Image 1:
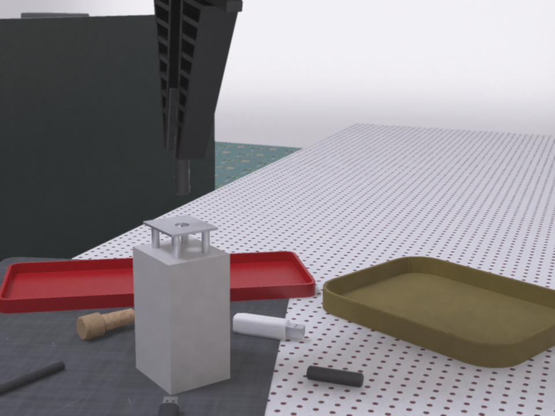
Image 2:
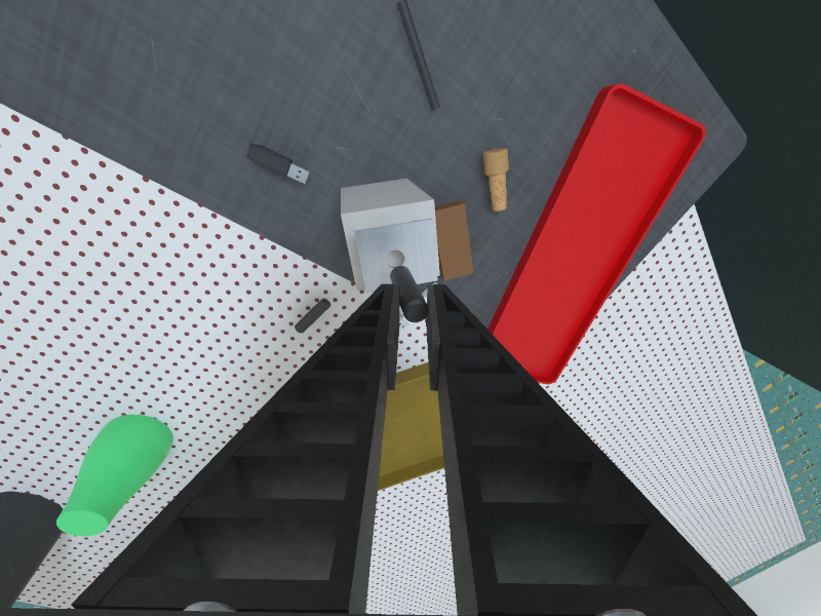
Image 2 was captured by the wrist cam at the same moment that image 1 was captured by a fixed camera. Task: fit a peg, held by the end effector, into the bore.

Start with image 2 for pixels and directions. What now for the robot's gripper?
Move the peg 0.7 mm right. Then slide it straight in.
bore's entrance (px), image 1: (182, 224)
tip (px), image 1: (182, 194)
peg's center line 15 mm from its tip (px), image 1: (181, 169)
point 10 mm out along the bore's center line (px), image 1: (182, 208)
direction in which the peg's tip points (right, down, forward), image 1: [-0.01, 0.97, 0.23]
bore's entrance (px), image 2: (395, 259)
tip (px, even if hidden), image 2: (400, 274)
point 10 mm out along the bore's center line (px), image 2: (398, 266)
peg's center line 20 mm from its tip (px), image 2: (408, 294)
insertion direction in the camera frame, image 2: [-0.18, -0.47, 0.87]
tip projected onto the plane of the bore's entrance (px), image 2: (394, 259)
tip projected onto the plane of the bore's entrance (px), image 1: (182, 225)

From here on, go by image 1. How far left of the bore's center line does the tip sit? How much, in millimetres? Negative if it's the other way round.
-0.4
